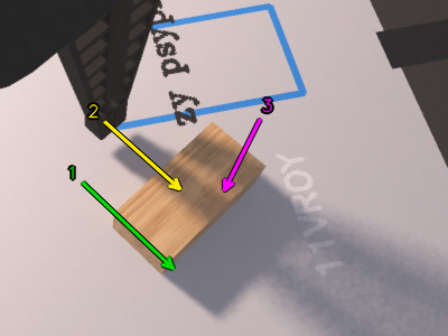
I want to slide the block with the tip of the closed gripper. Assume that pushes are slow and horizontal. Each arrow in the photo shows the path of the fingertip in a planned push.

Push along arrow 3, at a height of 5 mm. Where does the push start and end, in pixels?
From (259, 120) to (224, 189)

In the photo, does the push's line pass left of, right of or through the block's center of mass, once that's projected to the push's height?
Right of it

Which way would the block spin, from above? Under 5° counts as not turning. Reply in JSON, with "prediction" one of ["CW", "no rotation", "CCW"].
{"prediction": "CW"}
